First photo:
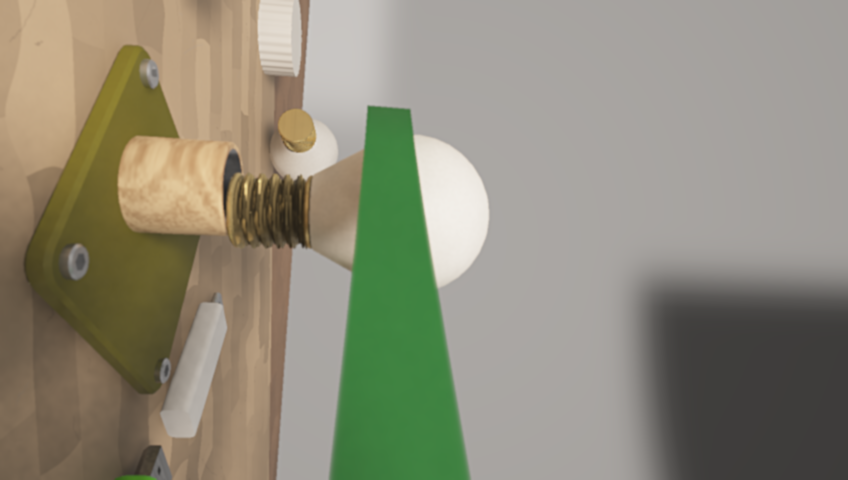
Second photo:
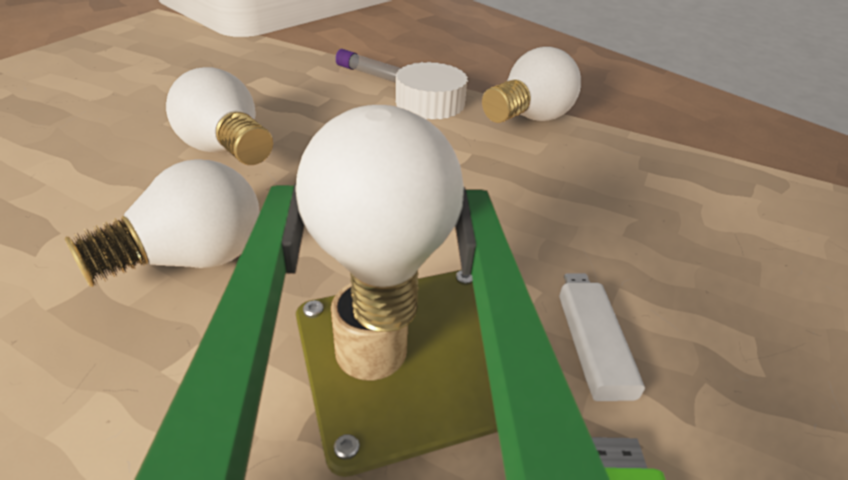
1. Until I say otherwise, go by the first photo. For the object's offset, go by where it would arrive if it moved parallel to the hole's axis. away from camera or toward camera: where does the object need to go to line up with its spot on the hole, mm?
toward camera, 1.0 mm

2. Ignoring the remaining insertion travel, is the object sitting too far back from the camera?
Yes.

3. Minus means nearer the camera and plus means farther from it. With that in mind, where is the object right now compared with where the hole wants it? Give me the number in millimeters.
+1.0 mm

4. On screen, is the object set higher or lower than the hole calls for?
lower

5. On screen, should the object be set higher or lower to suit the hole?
higher
